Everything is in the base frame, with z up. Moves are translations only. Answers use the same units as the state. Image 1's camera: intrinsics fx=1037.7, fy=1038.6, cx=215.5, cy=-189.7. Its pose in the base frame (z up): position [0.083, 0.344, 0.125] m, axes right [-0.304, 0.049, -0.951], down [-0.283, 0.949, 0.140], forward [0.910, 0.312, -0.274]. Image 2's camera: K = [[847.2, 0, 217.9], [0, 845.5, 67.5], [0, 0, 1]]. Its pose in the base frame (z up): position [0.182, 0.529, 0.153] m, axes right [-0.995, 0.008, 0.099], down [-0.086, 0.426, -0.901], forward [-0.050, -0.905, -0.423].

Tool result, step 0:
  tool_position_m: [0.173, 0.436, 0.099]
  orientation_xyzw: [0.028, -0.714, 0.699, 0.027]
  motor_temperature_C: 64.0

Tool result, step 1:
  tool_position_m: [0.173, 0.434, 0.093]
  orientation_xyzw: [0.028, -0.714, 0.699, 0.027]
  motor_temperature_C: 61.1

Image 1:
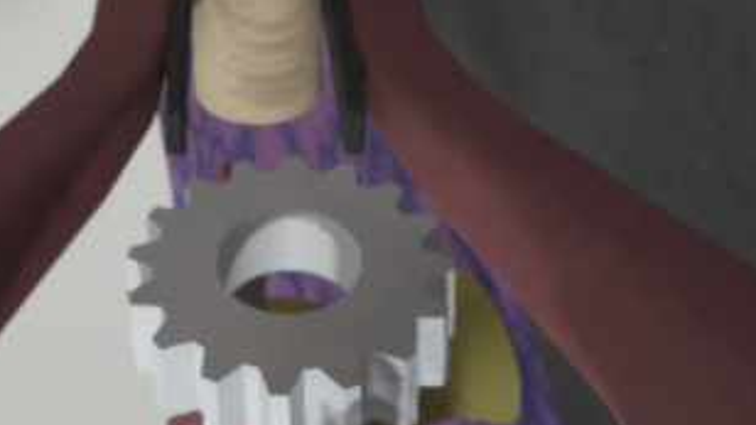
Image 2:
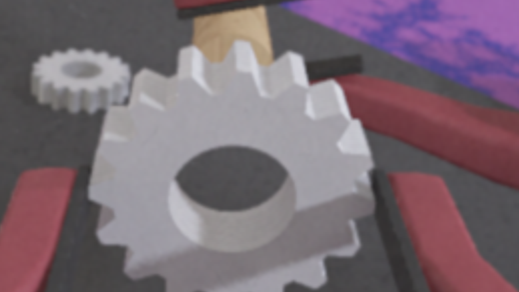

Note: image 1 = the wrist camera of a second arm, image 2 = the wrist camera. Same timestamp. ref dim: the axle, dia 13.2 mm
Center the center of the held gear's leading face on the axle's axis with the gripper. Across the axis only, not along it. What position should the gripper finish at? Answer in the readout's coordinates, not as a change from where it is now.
[0.172, 0.434, 0.096]
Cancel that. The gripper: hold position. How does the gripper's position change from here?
[0.000, 0.000, 0.000]
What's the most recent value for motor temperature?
61.1 C
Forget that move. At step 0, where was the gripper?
[0.173, 0.436, 0.099]
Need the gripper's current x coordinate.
0.173 m
